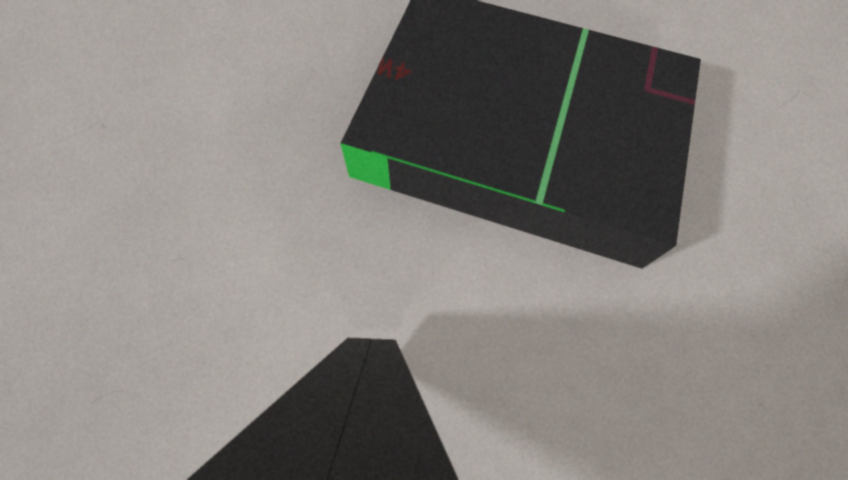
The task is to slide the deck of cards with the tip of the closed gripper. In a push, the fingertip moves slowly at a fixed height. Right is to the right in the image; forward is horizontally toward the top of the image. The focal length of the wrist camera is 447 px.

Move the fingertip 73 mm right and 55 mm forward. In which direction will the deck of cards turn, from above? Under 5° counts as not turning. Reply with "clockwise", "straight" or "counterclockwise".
counterclockwise
